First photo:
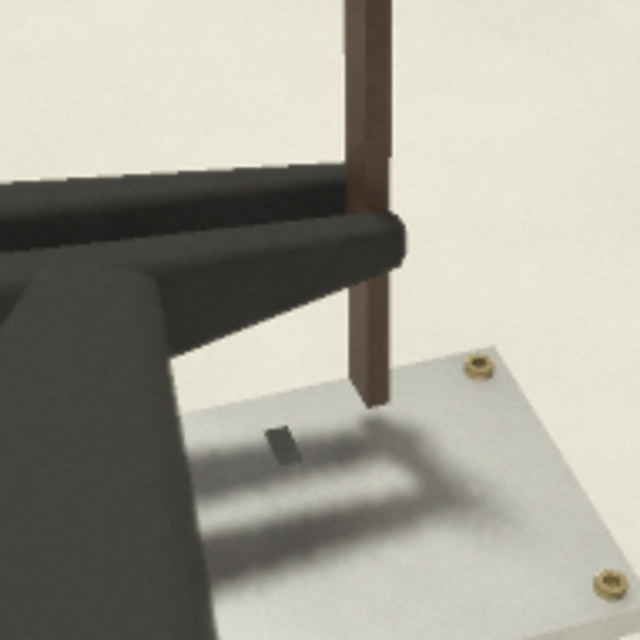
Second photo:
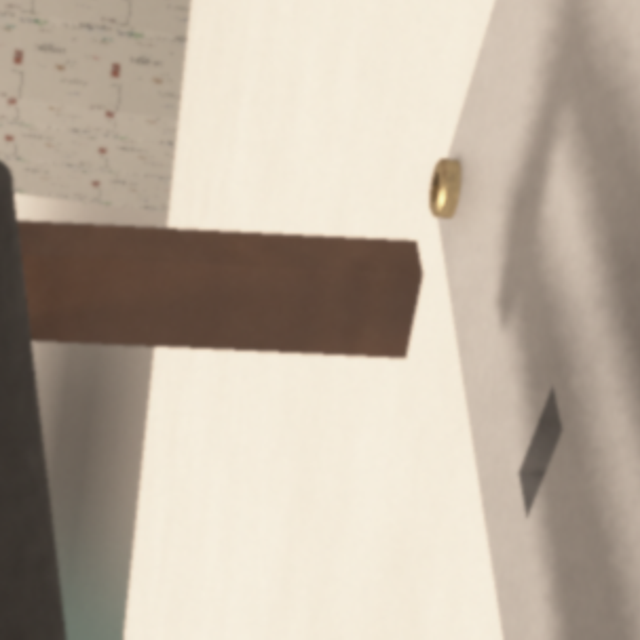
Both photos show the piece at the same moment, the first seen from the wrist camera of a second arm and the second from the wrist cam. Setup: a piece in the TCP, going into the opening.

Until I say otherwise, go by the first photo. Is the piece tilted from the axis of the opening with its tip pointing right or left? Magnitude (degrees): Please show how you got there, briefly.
Tip at (369, 390)
50 mm back along its center line: (368, 138)
If it were straight, that would be at (386, 150)
The difference has a component of 18.8 px left
At about 6.47 px/mm, that's 18.8 / 6.47 = 2.9 mm
Its back end leans asin(2.9 / 50) = 3° that way, so its tip points right
Answer: 3° right
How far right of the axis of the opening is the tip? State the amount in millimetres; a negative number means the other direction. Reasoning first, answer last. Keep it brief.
Tip at (369, 390), opening at (283, 445)
Gap along the axis ≈ 7.7 mm
Pushed straight in, it lands at (366, 423)
Its miss has a component of 82.0 px right
Scale that way ≈ 5.63 px/mm
Offset = 82.0 / 5.63 = 14.6 mm
Answer: 14.6
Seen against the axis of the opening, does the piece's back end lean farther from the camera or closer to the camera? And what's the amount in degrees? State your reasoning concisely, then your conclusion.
If it were straight, the piece would be seen about 48° from end-on
It's seen about 51° from end-on
Its back end leans 51 - 48 = 3° farther from the camera, so its tip points closer to the camera
Answer: 3° farther
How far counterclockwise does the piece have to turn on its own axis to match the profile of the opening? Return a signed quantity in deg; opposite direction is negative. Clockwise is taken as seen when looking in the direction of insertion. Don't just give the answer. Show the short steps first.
Across its tip, its midline runs from (357, 393) to (380, 388)
Matched to the opening, that would run from (357, 393) to (380, 388)
So it's rolled about 0°
Answer: 0
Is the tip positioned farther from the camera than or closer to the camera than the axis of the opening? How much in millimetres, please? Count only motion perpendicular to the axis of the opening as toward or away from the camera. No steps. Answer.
6.8 mm farther
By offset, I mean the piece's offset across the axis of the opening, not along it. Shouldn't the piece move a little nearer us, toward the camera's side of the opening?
Yes
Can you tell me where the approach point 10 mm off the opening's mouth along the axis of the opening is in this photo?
(284, 404)
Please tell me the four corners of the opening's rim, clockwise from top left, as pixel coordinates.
(263, 431), (287, 425), (304, 460), (279, 466)
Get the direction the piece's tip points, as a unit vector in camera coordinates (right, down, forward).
[0.03, 0.70, 0.72]
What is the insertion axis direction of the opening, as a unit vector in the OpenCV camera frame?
[-0.02, 0.65, 0.76]
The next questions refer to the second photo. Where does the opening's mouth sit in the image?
(539, 452)
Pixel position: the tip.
(411, 299)
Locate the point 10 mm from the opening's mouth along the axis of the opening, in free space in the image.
(403, 435)
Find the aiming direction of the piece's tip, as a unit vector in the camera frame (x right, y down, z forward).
[1.00, 0.05, 0.04]
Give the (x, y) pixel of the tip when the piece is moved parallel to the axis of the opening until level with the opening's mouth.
(507, 312)
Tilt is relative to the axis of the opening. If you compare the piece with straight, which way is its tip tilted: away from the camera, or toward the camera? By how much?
Toward the camera, 2 degrees
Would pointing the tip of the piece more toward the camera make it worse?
Yes
